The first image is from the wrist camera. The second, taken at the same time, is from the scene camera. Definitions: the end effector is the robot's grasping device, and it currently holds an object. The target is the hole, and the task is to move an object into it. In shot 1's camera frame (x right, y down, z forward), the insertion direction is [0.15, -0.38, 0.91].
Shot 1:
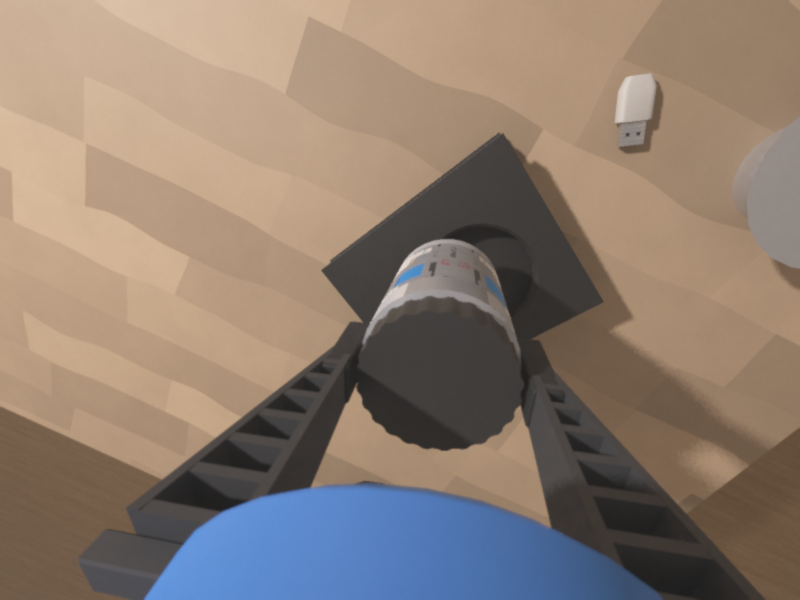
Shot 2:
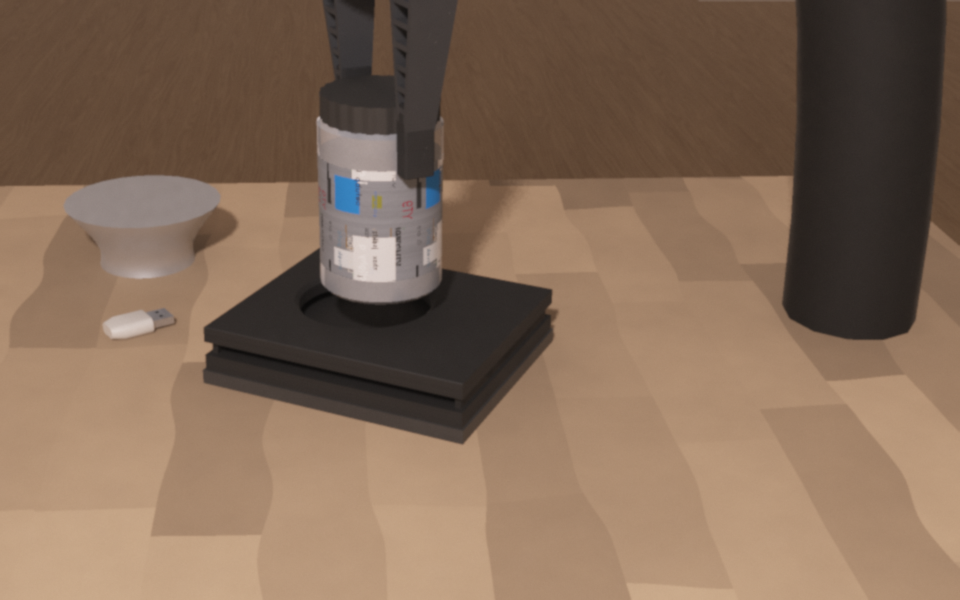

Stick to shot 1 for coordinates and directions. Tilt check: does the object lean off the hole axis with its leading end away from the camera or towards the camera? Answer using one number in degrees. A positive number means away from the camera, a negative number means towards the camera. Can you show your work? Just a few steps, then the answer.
If it were straight, the object would be seen about 20° from end-on
It's seen about 20° from end-on
Its rear end leans 20 - 20 = 0°
=> 0

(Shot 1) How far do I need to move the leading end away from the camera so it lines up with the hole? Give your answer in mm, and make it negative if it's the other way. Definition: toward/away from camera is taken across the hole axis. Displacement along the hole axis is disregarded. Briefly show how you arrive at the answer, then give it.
Shot 1: leading end at (446, 288), hole at (478, 281)
Shot 2: leading end at (381, 280), hole at (365, 298)
Let g be the gap along the axis, d the offset away from shot 1's camera, and s the offset to the right in shot 1
s ≈ -19.0 mm
In shot 1 it looks 0.7 mm out along the axis: 0.33 g + 0.93 d + 0.12 s = 0.7
In shot 2 it looks 8.3 mm out along the axis: 0.91 g + 0.22 d + 0.35 s = 8.3
Solving: g = 17.1 mm, d = -2.9 mm
=> +2.9
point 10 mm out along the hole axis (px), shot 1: (479, 286)
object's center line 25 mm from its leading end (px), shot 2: (381, 232)
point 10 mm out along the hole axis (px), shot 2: (365, 279)
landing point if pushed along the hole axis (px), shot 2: (381, 313)
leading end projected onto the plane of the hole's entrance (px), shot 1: (447, 278)

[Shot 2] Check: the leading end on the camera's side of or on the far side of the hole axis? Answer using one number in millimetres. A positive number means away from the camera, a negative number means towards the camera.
-17.6

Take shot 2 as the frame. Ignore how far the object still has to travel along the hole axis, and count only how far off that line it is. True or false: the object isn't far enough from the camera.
True
